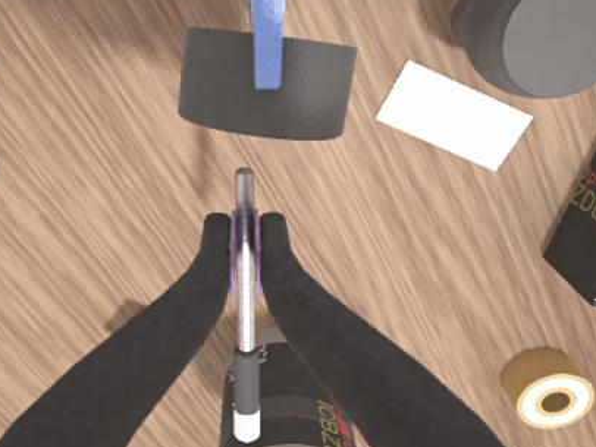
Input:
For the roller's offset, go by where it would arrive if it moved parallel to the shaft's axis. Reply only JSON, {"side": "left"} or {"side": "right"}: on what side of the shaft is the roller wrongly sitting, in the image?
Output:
{"side": "right"}
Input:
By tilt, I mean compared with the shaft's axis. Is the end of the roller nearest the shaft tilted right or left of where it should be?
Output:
left
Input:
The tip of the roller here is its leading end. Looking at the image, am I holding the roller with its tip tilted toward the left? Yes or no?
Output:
Yes
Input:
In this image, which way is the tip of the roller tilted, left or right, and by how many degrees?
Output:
Left, 8 degrees
